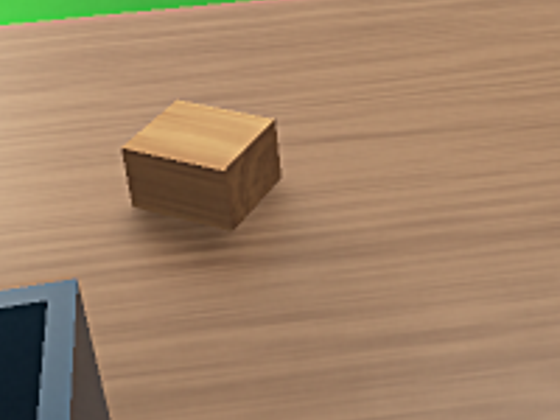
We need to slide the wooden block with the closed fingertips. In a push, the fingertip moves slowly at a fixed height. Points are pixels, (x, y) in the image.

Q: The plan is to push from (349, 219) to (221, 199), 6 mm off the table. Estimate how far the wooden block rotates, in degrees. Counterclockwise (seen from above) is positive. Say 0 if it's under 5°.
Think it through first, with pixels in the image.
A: In the image, it goes mostly left.
The center of mass is at (203, 163). Projected to the push's height, it's at (204, 168).
The push's line passes below the center of mass.
Pushing left, below the center of mass, turns it clockwise.
Answer: -24
